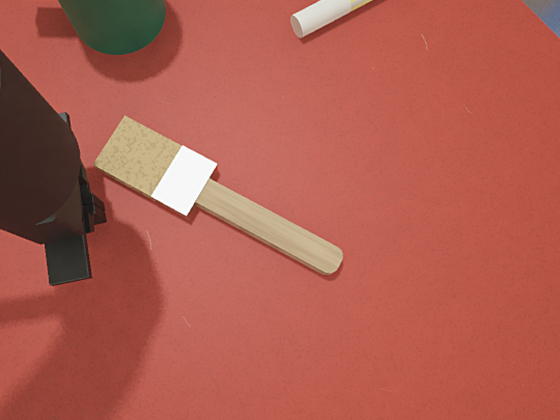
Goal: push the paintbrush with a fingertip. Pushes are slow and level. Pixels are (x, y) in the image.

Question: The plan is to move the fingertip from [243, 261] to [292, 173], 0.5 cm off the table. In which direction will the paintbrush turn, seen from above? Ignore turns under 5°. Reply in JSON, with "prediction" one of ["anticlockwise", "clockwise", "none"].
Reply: {"prediction": "anticlockwise"}
